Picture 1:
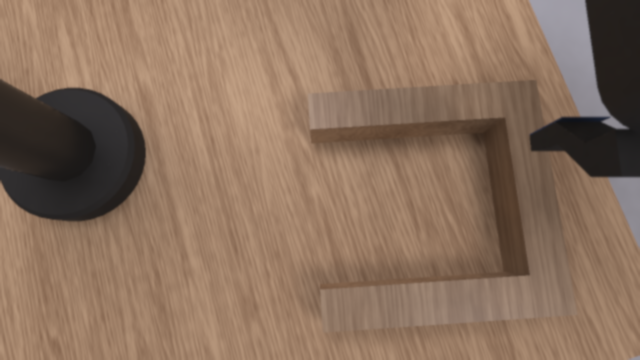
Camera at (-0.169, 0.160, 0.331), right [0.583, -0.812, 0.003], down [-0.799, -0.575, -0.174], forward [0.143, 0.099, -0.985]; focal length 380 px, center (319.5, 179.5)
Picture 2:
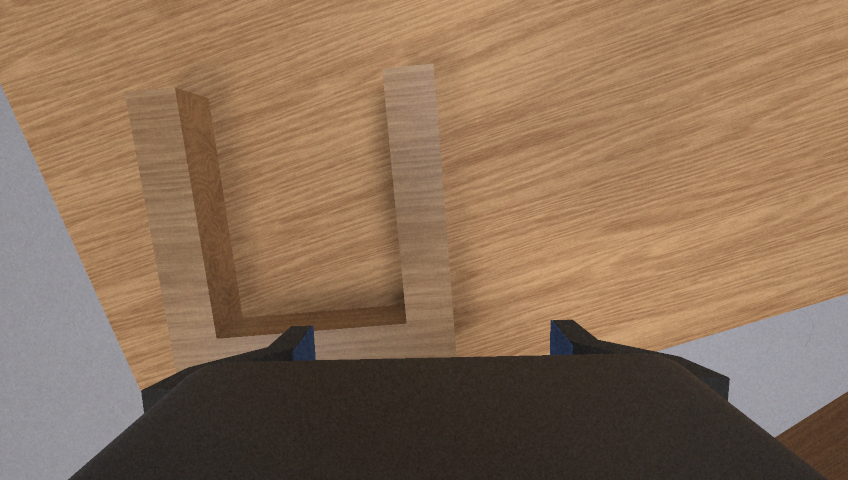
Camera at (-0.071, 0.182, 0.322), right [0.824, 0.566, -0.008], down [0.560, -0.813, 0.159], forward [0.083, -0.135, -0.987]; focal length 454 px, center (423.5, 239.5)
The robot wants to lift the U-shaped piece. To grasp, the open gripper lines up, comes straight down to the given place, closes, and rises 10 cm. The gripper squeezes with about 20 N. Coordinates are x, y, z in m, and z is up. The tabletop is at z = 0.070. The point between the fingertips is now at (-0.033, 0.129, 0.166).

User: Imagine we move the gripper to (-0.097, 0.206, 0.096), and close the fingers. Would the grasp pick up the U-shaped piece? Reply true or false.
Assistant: true

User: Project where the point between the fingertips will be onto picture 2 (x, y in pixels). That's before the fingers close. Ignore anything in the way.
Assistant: (411, 93)

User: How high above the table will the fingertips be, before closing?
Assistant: 0.026 m

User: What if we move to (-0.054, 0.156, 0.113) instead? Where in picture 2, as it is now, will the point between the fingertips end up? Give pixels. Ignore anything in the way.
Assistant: (424, 234)

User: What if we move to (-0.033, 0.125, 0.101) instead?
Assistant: (426, 304)
